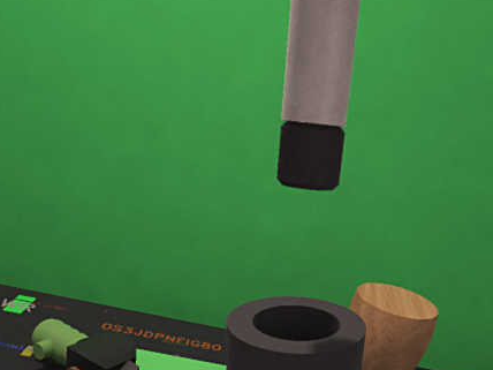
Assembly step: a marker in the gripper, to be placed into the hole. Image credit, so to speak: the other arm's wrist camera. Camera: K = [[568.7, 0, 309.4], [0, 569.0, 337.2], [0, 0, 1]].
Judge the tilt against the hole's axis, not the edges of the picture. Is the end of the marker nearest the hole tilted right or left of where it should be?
left

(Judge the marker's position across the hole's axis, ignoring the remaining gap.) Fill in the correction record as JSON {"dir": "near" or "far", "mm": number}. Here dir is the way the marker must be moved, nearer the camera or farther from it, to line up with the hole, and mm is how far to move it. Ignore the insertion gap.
{"dir": "far", "mm": 2}

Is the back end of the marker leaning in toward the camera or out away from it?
away
